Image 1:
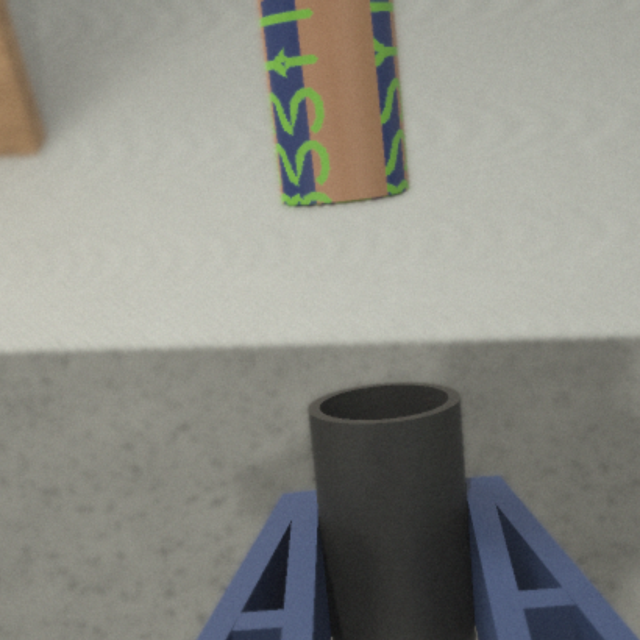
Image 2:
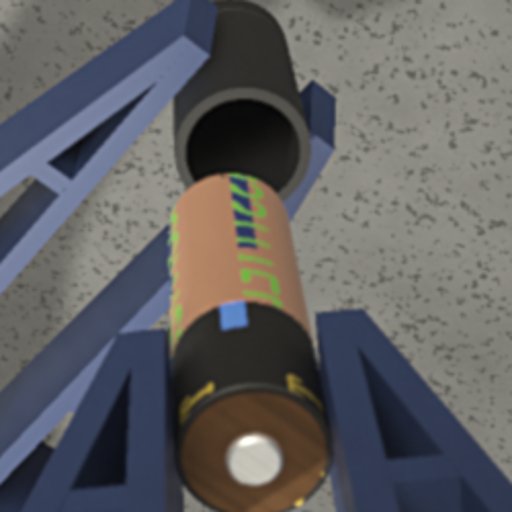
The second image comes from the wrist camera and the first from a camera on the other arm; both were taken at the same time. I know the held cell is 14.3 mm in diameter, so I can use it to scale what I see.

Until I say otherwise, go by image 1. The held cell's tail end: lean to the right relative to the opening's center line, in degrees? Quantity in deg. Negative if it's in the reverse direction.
-1
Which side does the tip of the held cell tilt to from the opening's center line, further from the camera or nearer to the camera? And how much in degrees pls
Nearer, 1 degree
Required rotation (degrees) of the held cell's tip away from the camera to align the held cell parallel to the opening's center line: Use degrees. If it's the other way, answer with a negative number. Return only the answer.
1
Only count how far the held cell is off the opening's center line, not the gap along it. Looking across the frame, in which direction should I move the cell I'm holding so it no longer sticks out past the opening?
To the right.
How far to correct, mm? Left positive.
-2 mm
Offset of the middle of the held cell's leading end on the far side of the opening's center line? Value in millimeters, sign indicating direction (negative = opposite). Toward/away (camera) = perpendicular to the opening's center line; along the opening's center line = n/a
-2
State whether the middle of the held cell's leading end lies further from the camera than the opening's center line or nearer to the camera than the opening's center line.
Nearer
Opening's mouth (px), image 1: (383, 401)
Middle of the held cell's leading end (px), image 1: (345, 199)
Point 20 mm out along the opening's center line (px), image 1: (369, 229)
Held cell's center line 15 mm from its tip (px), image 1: (331, 55)
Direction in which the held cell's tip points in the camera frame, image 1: [0.11, 0.95, 0.29]
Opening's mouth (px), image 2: (242, 152)
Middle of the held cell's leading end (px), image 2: (228, 229)
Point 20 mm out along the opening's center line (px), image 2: (251, 216)
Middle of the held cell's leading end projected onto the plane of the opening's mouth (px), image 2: (221, 152)
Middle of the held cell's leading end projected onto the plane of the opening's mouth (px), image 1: (364, 407)
